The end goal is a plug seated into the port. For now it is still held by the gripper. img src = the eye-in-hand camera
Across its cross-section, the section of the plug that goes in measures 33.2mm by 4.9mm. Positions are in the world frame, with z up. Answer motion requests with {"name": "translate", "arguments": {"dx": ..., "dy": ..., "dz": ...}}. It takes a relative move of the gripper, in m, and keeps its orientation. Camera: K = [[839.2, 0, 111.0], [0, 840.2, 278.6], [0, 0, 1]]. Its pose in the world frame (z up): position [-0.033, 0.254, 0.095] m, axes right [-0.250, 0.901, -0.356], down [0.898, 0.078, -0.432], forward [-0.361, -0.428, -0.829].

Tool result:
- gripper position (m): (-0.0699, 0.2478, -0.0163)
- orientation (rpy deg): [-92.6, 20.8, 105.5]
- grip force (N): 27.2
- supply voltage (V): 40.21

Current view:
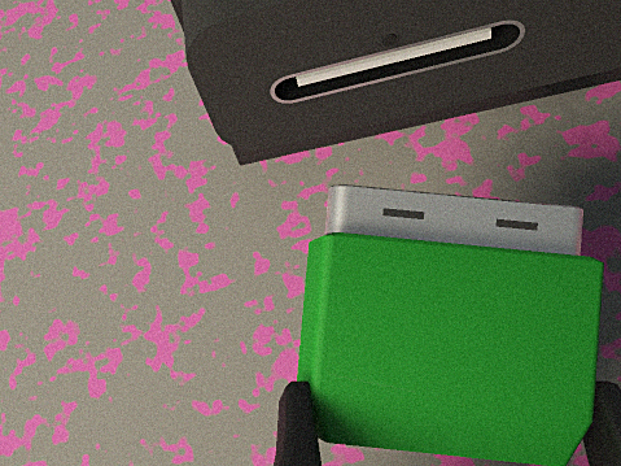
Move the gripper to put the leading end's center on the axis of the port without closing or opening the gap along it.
{"name": "translate", "arguments": {"dx": 0.0012, "dy": -0.0040, "dz": 0.0042}}
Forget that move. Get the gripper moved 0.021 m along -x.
{"name": "translate", "arguments": {"dx": -0.0210, "dy": 0.0000, "dz": 0.0000}}
